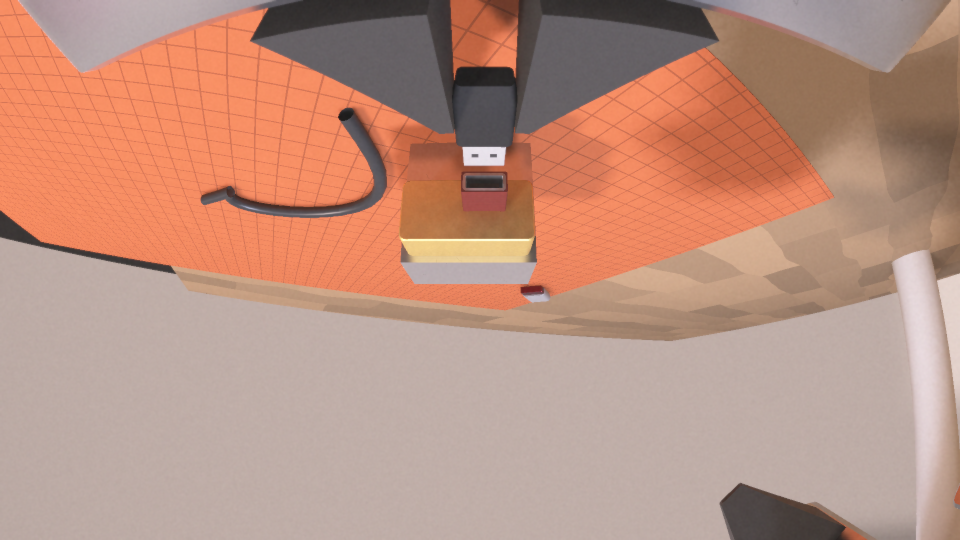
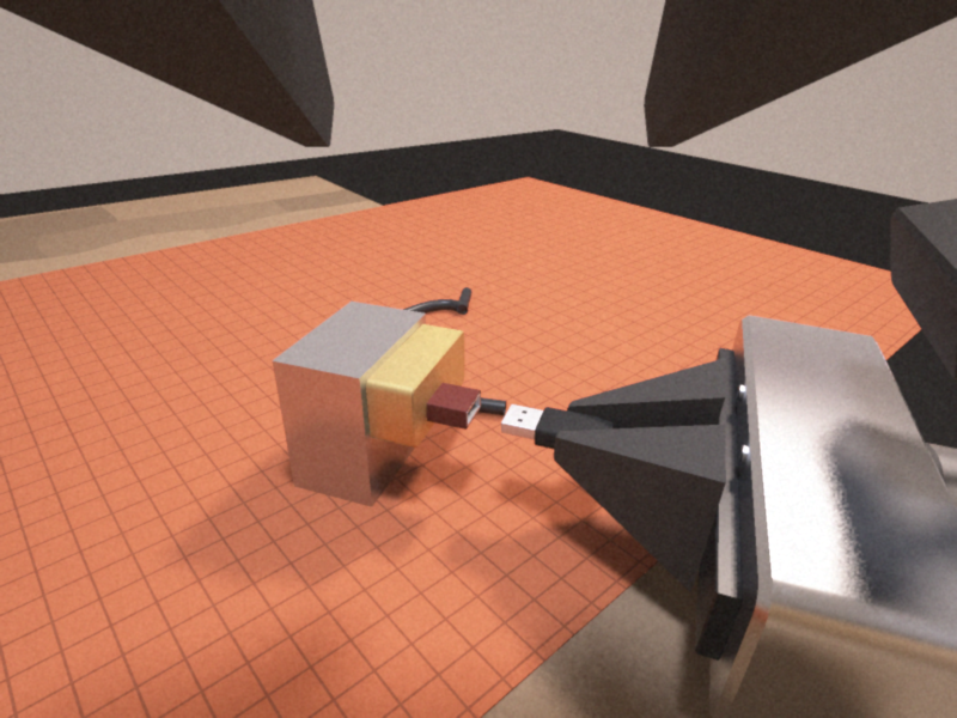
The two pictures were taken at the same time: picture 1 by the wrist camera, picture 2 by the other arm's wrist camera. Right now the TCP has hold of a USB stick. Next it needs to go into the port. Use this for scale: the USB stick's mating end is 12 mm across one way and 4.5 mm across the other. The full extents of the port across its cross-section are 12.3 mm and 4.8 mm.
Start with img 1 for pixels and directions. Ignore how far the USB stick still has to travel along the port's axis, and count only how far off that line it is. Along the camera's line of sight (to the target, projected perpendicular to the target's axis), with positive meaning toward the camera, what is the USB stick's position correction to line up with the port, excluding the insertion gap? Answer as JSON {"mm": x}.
{"mm": 1}
